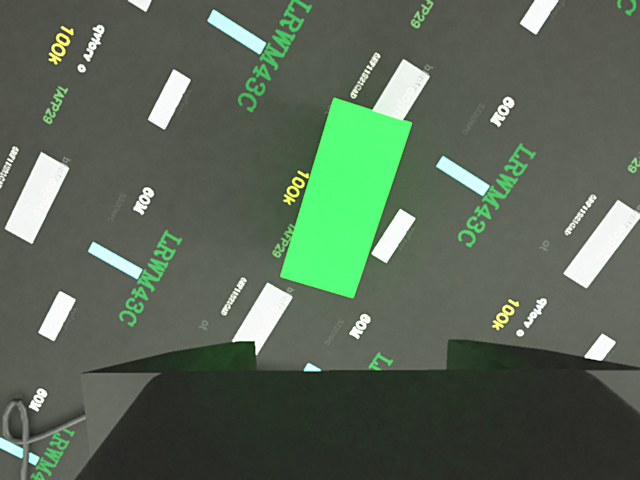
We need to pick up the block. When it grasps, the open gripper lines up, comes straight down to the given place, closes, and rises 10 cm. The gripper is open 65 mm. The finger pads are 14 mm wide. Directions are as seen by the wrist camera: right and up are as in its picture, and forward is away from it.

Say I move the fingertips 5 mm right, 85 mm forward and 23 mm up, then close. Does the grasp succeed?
No
